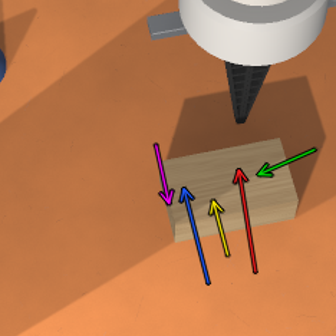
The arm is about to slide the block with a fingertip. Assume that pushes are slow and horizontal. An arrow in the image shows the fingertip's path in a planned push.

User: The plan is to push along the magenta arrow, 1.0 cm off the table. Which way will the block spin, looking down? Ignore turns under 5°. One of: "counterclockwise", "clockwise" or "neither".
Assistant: counterclockwise
